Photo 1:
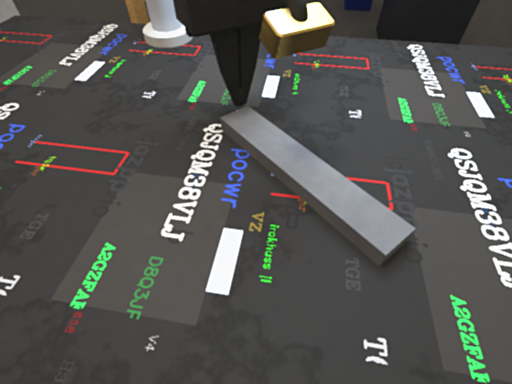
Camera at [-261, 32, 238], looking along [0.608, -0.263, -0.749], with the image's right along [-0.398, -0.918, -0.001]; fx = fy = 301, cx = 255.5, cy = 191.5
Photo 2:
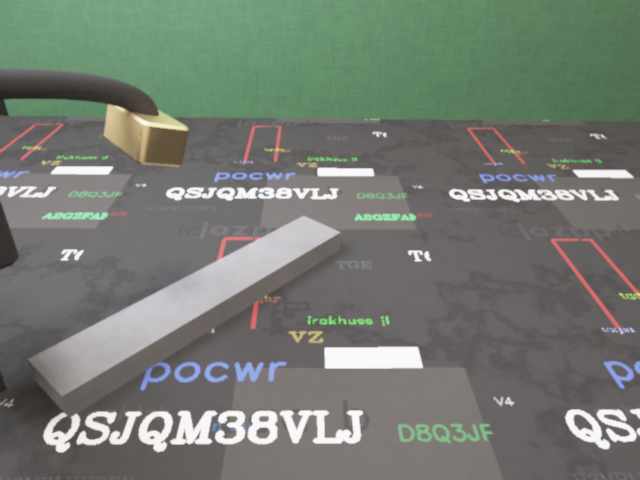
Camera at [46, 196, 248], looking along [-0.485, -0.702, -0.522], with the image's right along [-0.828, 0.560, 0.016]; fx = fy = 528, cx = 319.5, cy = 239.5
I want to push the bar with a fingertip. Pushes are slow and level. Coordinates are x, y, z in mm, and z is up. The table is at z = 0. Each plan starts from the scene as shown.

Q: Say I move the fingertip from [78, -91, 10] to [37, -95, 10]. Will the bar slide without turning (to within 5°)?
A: Yes

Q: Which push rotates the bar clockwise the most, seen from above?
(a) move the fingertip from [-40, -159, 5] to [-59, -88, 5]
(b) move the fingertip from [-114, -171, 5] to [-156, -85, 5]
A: (b)
